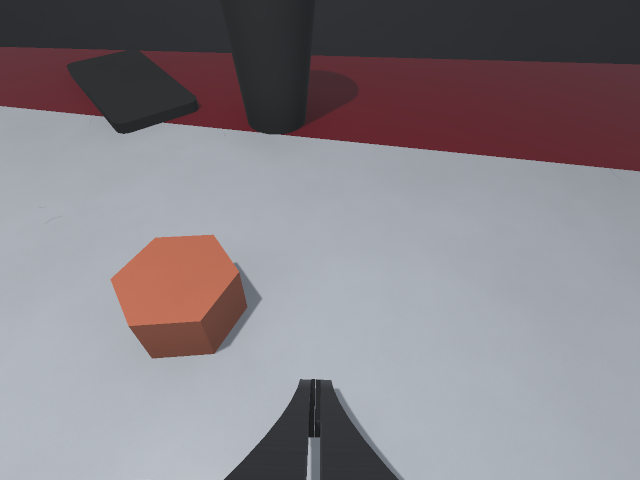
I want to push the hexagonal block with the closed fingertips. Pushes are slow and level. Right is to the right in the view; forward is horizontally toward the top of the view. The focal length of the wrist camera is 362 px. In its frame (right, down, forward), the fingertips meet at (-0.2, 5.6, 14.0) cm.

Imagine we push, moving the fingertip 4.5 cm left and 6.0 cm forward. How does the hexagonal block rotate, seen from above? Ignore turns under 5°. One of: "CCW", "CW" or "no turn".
CCW

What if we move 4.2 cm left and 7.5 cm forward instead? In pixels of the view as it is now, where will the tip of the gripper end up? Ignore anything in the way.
(236, 242)

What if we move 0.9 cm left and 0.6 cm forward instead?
(293, 369)
